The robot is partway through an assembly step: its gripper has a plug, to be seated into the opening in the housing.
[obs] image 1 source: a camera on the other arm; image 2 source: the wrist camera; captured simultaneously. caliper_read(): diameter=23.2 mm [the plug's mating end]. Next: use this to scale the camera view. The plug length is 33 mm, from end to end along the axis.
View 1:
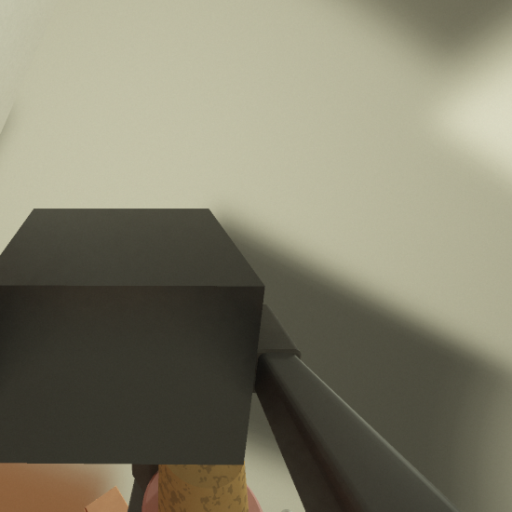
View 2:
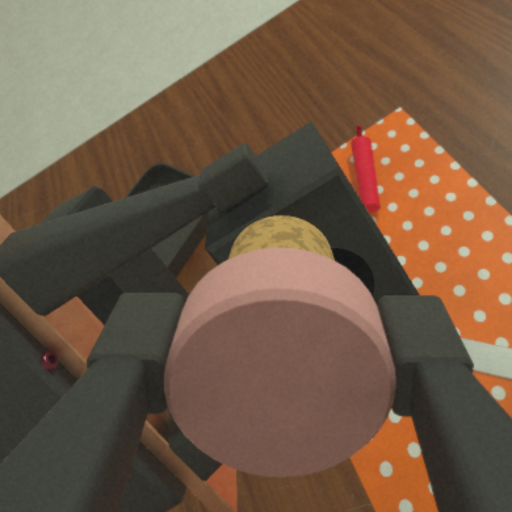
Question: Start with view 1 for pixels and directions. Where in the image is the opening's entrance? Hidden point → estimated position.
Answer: (109,387)
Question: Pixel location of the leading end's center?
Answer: (200,445)
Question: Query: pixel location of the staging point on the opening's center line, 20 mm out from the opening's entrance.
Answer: (110,448)
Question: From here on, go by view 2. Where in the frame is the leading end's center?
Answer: (281,262)
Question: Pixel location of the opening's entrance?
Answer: (328,290)
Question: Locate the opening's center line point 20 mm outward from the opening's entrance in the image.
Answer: (346,347)
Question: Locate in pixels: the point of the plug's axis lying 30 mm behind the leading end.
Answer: (280,376)
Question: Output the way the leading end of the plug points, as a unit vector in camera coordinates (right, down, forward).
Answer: [0.00, -0.29, 0.96]
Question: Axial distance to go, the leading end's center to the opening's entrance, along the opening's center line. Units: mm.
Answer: 17 mm
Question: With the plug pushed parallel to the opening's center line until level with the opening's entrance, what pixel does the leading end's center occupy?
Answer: (274,223)
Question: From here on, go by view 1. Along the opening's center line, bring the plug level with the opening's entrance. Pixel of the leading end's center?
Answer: (204,392)
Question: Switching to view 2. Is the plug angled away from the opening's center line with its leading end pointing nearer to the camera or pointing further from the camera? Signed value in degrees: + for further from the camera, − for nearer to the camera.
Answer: +2
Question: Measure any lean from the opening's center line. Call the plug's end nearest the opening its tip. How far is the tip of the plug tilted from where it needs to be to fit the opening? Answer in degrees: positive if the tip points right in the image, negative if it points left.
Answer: +6°
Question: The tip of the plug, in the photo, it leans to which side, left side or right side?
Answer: right
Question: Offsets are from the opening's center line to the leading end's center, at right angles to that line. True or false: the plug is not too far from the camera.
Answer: True
